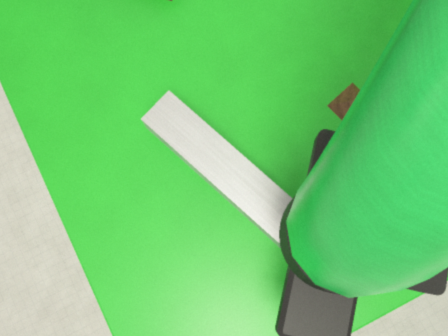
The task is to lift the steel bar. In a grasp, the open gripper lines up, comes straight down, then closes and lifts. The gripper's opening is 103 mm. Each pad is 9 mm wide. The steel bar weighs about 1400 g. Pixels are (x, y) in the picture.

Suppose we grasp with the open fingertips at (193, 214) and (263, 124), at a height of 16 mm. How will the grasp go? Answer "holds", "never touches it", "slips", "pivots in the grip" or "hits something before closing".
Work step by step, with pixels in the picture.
Way in: clear.
The fingers overlap it by 13 mm from their tips.
Width at the pads: 36 mm
Once gripped, the pads press on it about 5° from head-on.
Weight: about 1400 g
Center of mass: (226, 171), 1 mm horizontally from the middle of where it's gripped
The pads can hold that.
Answer: holds
